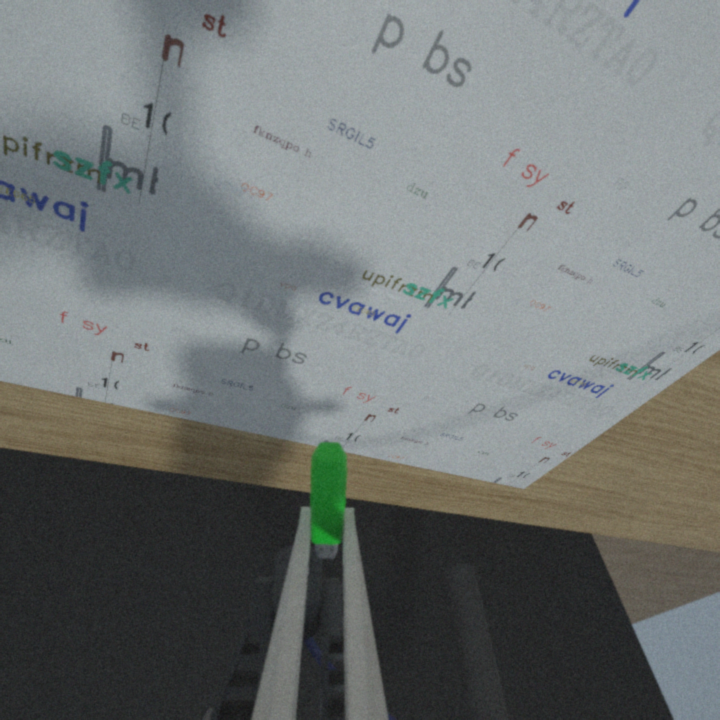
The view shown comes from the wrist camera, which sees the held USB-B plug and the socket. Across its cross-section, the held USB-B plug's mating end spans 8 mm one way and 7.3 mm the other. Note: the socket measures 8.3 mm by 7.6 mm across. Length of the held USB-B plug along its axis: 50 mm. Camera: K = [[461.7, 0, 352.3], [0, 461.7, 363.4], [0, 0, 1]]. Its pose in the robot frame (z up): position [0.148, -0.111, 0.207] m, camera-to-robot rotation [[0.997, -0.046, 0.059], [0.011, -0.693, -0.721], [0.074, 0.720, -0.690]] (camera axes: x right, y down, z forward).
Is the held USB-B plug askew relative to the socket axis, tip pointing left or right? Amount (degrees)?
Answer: 2° right
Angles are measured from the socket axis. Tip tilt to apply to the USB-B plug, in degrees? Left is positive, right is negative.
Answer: +2°
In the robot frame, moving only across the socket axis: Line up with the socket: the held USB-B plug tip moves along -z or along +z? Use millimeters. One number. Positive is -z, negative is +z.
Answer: -7
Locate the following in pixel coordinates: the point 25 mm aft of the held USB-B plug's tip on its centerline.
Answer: (327, 505)
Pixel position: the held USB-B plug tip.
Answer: (326, 549)
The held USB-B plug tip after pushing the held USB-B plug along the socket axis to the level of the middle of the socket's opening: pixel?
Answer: (326, 549)
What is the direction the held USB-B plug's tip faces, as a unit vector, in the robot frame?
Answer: [-0.06, -0.98, 0.17]
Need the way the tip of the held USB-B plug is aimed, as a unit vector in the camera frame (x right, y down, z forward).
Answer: [-0.05, 0.81, 0.59]
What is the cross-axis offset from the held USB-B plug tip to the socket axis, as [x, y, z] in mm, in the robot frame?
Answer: [-9.4, 1.7, 6.8]
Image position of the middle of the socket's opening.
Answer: (299, 569)
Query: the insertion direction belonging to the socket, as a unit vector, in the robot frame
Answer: [-0.08, -0.99, 0.14]
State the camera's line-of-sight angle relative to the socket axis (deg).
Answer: 28
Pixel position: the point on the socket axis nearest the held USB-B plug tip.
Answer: (299, 569)
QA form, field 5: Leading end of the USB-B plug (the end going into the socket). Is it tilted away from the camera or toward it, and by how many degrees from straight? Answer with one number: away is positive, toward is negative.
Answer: -2°
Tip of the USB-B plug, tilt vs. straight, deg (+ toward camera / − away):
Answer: 2°
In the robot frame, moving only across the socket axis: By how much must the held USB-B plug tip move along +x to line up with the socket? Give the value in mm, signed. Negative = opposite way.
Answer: -9
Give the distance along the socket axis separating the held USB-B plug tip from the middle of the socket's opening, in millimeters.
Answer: 0
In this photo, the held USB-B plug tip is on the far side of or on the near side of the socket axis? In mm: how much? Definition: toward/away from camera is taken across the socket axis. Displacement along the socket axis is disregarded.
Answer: 7 mm to the far side
